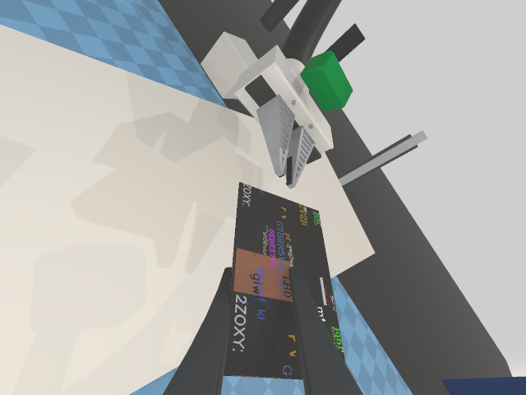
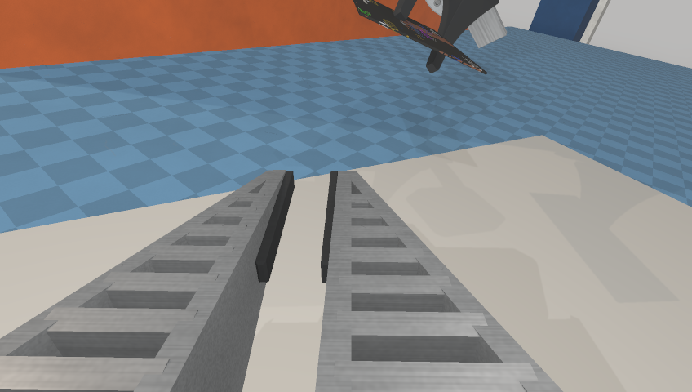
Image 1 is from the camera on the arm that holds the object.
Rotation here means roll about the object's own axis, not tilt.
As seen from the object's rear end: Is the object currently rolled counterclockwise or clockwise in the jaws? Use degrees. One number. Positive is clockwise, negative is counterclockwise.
29
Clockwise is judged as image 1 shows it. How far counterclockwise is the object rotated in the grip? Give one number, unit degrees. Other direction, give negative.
-29
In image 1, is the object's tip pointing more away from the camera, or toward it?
away
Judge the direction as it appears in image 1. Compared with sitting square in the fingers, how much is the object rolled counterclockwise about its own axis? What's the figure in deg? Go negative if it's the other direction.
-29
